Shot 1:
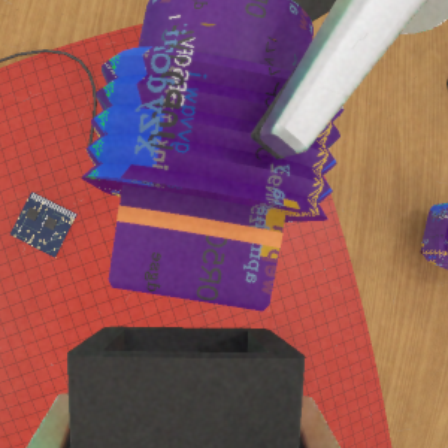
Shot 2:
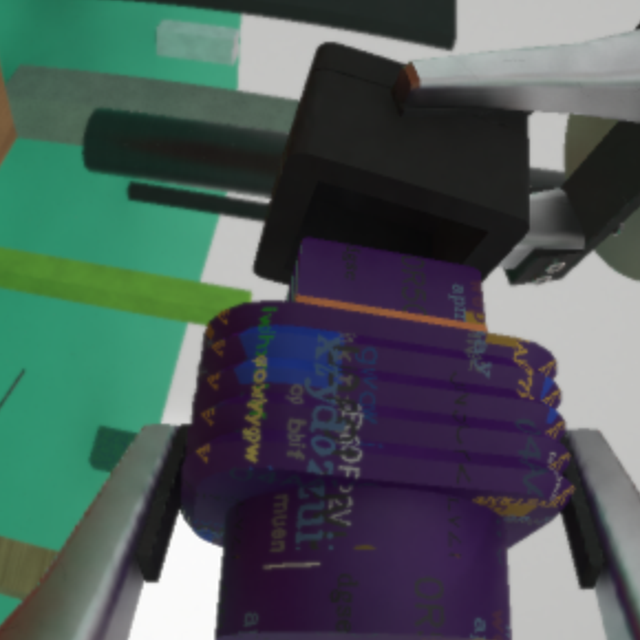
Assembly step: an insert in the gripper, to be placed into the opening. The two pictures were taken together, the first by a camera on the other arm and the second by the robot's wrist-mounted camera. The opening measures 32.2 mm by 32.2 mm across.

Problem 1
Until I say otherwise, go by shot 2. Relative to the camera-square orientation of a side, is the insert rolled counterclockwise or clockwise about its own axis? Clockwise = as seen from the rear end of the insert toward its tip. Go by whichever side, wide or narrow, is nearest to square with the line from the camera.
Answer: Clockwise
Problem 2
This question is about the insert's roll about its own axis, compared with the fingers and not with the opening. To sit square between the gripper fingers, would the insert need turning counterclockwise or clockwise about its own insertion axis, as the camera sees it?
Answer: Counterclockwise
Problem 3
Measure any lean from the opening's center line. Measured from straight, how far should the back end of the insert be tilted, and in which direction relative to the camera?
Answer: 7°, away from the camera
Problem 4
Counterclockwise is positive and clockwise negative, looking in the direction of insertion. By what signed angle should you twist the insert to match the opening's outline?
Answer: -3°
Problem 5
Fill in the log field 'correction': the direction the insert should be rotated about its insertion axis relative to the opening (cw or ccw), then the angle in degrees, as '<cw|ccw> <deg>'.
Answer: cw 3
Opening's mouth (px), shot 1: (186, 339)
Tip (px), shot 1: (185, 289)
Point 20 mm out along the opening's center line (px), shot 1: (187, 250)
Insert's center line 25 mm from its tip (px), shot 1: (203, 179)
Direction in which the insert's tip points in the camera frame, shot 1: [-0.16, 0.97, 0.17]
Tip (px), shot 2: (370, 301)
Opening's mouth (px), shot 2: (378, 251)
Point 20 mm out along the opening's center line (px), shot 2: (365, 343)
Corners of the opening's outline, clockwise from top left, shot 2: (318, 180), (489, 231), (426, 307), (283, 269)
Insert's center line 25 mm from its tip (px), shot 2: (368, 422)
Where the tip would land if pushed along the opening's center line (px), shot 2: (377, 251)
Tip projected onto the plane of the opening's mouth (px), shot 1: (185, 339)
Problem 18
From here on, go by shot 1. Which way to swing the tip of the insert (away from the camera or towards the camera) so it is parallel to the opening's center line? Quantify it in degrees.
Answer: 5° towards
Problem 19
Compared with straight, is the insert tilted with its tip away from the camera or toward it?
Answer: It's tilted with its tip away from the camera.
